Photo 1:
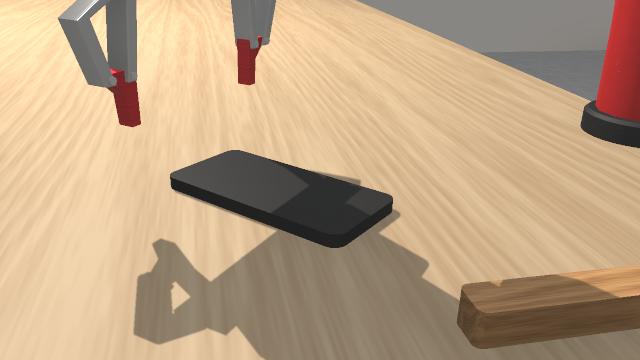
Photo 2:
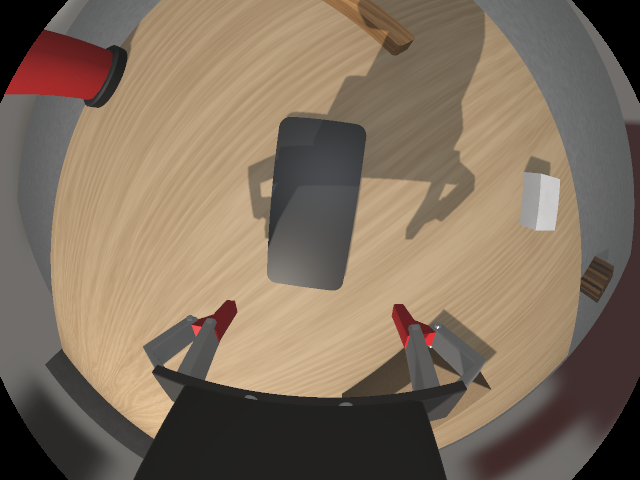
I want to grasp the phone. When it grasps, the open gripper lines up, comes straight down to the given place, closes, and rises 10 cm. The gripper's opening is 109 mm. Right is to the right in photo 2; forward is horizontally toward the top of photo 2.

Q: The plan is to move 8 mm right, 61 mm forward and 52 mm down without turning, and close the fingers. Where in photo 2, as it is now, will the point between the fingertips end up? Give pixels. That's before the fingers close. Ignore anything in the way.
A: (326, 207)

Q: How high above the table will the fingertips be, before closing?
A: 4 mm

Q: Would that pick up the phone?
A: Yes

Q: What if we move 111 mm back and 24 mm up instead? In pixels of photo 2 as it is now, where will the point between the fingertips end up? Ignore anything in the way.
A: (313, 419)
